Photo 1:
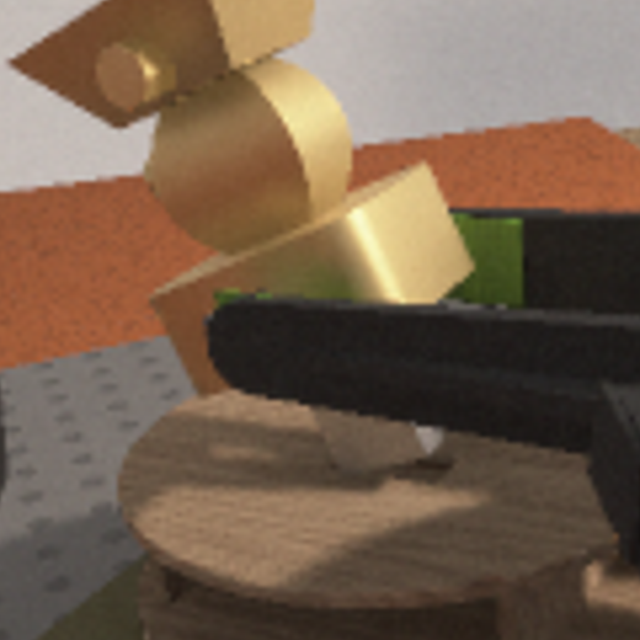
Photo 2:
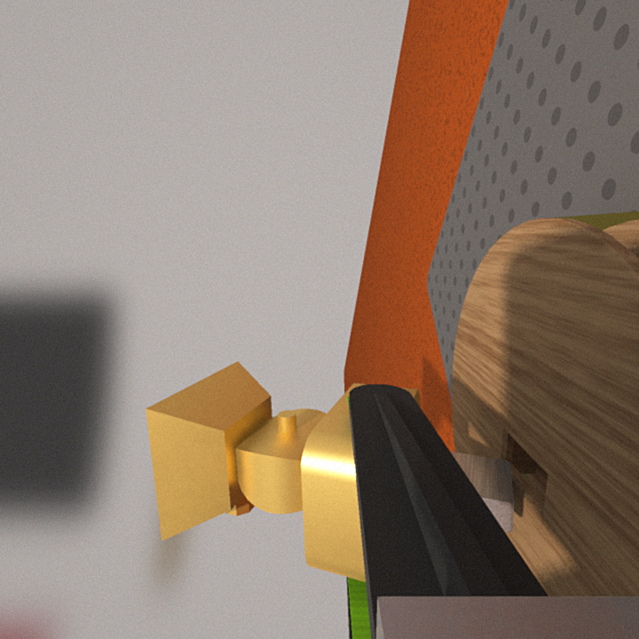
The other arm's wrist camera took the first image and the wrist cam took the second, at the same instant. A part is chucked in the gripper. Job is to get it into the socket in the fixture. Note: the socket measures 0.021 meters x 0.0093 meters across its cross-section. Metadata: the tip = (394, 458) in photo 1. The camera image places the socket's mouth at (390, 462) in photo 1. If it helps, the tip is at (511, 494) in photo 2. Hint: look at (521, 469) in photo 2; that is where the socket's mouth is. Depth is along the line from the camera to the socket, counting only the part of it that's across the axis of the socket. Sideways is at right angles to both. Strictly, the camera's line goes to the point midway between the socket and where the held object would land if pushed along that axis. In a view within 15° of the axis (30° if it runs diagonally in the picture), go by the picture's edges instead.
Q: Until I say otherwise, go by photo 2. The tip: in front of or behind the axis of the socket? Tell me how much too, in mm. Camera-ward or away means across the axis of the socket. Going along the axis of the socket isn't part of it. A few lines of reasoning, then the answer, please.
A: Photo 2: tip at (511, 494), socket at (521, 469)
Photo 1: tip at (394, 458), socket at (390, 462)
Let g be the gap along the axis, d the offset away from photo 2's camera, and s the offset downward in photo 2
s ≈ 5.8 mm
In photo 2 it looks 3.1 mm out along the axis: 0.91 g + 0.42 d - 0.01 s = 3.1
In photo 1 it looks 0.8 mm across the axis (right is positive): -1.0 d + 0.05 s = 0.8
Solving: g = 3.7 mm, d = -0.5 mm
Answer: In front, 0.5 mm
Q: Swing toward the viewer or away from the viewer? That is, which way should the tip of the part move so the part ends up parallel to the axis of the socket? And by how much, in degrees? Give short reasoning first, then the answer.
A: If it were straight, the part would be seen about 67° from end-on
It's seen about 86° from end-on
Its back end leans 86 - 67 = 19° away from the viewer, so its tip points toward the viewer
Answer: Away, 19°
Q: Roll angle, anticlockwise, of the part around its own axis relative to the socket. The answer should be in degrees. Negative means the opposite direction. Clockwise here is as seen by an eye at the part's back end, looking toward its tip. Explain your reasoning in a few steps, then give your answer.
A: Across its tip, its midline runs from (510, 507) to (512, 480)
Matched to the socket, that would run from (510, 507) to (512, 480)
So it's rolled about 0°
Answer: 0
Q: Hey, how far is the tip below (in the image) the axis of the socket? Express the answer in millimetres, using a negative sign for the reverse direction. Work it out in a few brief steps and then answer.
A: Tip at (511, 494), socket at (521, 469)
Gap along the axis ≈ 3.6 mm
Pushed straight in, it lands at (526, 494)
Its miss has a component of 25.4 px toward the bottom of the picture
Scale that way ≈ 4.35 px/mm
Offset = 25.4 / 4.35 = 5.8 mm
Answer: 5.8
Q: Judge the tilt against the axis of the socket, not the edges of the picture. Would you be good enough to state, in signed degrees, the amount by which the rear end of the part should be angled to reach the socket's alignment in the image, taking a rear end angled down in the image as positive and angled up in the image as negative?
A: +10°
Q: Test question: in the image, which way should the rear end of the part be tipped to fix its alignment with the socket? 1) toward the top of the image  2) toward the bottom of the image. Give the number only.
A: 2
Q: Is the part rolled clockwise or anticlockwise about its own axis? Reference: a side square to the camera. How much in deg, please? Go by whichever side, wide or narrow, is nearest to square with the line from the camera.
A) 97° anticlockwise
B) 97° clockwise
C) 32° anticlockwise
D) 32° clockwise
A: D
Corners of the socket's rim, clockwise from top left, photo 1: (329, 464), (353, 444), (452, 459), (430, 481)
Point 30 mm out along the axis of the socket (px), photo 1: (376, 310)
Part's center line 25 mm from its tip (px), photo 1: (335, 335)
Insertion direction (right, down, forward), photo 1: [0.12, 0.92, 0.37]
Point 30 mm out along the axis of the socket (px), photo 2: (402, 469)
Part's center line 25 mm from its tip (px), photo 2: (409, 476)
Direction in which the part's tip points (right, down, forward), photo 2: [0.93, 0.04, -0.37]
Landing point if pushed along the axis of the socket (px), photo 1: (396, 476)
